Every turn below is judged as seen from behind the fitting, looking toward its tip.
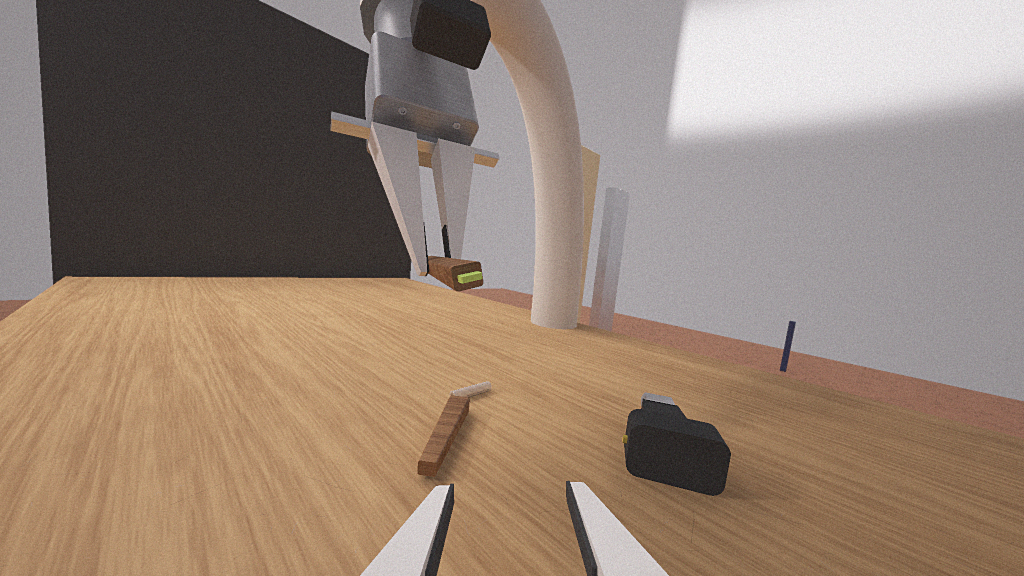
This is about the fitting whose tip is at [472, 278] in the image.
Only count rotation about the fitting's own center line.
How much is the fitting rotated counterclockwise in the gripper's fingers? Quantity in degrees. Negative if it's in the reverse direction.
-14
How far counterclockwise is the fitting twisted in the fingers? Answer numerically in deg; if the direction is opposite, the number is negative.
-14
